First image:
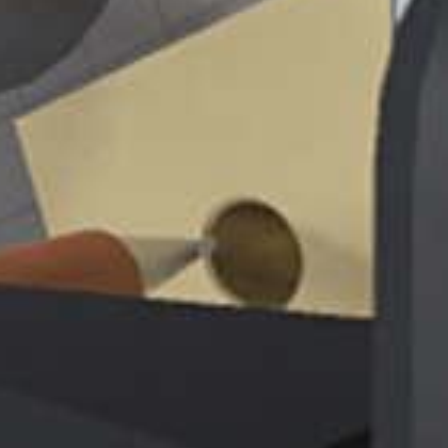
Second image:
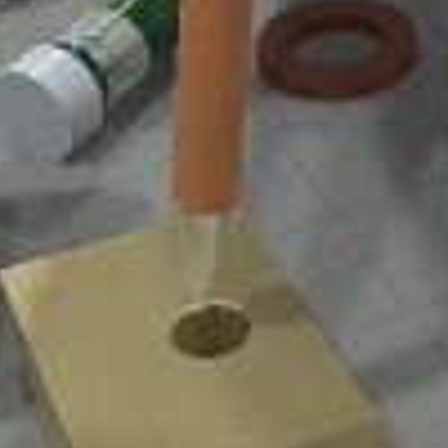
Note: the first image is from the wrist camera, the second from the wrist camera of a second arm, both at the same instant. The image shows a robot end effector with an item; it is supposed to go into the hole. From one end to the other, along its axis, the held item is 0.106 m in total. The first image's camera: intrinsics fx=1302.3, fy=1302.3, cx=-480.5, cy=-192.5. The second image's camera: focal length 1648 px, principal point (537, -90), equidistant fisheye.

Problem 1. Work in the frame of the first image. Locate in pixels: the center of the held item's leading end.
(212, 243)

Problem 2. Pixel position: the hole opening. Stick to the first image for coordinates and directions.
(250, 254)

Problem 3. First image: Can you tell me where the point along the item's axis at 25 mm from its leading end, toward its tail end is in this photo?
(74, 281)

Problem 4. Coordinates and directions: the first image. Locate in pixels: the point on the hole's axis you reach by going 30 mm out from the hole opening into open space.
(62, 249)

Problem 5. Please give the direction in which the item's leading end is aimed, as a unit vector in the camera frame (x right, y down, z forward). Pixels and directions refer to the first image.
[0.87, 0.00, 0.50]

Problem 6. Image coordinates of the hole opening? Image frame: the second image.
(210, 328)

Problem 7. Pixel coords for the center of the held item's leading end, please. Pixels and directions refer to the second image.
(199, 311)

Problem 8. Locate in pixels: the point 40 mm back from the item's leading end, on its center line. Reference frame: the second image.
(212, 72)

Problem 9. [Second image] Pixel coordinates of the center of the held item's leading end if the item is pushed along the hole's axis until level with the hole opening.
(203, 334)

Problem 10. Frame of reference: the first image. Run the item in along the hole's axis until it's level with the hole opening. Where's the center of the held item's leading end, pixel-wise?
(239, 244)

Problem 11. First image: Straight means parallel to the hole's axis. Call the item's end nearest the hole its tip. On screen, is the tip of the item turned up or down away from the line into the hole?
up

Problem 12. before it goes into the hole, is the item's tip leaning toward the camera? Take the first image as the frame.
no

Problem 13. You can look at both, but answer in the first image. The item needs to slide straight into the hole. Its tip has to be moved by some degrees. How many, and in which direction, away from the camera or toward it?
4 degrees, toward the camera.

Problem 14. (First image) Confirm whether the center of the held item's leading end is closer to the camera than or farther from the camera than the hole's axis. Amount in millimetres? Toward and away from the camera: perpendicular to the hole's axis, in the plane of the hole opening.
farther, 1.2 mm

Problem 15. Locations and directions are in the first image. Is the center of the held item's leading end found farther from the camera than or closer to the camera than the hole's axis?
farther

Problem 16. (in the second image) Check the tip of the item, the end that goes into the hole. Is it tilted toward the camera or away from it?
Toward the camera

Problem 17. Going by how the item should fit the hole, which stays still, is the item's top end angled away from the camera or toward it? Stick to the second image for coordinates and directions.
The top end is angled 3 degrees away from the camera.
